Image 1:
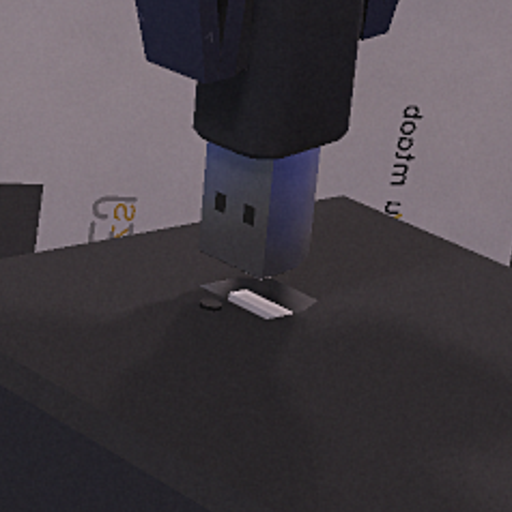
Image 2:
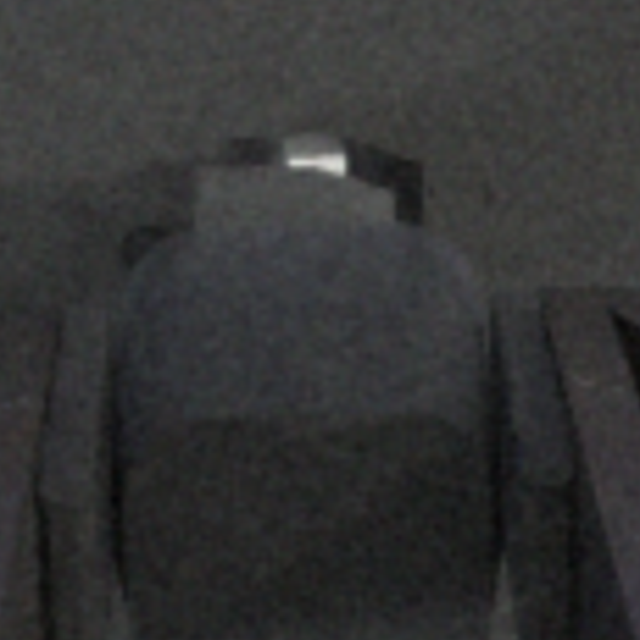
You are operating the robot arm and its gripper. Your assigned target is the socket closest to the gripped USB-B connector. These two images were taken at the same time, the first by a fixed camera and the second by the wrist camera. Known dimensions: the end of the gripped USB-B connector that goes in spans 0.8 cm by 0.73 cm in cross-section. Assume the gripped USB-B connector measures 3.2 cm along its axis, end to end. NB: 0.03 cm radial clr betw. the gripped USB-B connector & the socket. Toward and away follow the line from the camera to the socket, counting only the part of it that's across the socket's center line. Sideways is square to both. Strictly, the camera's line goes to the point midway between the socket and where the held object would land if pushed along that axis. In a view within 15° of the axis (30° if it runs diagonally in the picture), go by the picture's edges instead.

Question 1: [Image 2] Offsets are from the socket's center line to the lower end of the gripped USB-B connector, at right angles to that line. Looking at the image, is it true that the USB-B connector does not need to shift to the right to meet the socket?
No

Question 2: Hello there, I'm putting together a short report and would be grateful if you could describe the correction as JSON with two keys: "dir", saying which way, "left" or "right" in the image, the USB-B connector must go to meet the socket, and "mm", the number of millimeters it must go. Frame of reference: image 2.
{"dir": "right", "mm": 1.1}

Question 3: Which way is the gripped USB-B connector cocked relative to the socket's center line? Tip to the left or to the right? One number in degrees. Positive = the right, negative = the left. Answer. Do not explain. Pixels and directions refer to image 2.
5.4

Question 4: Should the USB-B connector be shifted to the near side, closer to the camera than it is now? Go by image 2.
No
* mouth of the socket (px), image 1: [263, 295]
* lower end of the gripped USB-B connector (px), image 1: [258, 256]
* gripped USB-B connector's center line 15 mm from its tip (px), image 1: [273, 101]
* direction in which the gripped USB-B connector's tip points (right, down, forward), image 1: [-0.01, 0.89, 0.45]
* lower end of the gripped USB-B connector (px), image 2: [298, 264]
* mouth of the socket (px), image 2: [321, 242]
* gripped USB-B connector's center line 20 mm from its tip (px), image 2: [304, 431]
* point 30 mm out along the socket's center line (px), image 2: [429, 493]
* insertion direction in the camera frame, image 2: [-0.12, -0.29, 0.95]
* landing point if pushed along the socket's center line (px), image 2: [287, 237]
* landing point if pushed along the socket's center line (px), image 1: [251, 296]

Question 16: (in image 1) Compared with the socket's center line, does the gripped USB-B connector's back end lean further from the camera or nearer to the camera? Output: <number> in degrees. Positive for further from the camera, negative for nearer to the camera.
-4.4

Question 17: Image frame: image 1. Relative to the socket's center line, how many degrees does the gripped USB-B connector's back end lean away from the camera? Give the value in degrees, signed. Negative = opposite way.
-4.4
